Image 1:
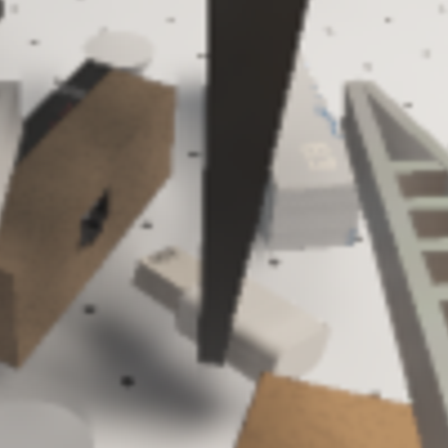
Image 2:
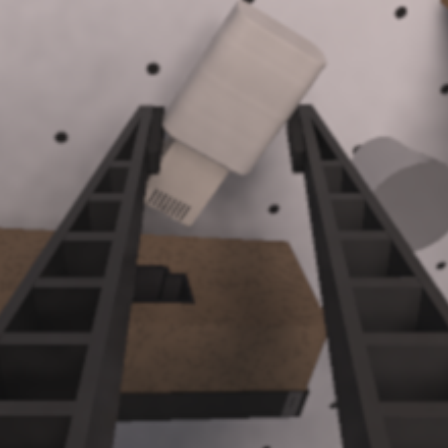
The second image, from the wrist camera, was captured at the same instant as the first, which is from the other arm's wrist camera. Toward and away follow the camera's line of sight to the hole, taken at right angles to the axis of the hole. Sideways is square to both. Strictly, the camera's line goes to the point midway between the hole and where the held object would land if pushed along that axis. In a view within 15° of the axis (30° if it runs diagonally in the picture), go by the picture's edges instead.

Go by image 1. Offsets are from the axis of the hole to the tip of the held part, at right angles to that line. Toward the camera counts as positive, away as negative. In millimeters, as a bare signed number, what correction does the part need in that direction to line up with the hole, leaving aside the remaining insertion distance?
5
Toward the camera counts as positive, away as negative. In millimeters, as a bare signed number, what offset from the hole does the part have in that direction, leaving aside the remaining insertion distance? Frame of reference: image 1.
-5
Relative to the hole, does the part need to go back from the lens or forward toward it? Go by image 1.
Forward toward the lens, 5 mm.
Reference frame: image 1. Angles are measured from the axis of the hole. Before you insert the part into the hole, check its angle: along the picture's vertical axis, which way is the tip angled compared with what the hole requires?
Up
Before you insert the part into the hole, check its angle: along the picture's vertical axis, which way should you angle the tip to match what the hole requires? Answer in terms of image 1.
Down
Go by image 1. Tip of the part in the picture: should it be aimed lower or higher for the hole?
lower
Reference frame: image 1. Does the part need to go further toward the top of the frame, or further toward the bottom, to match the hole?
Further toward the top
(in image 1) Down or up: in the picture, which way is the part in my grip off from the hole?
down
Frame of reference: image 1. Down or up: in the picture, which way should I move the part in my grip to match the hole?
up
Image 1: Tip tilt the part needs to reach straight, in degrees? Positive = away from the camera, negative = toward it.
-15°
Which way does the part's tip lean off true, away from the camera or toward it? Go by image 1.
Away
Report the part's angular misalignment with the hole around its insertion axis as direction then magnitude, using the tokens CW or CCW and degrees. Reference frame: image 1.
CW 14
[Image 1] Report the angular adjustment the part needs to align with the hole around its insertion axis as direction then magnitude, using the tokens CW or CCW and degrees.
CCW 14
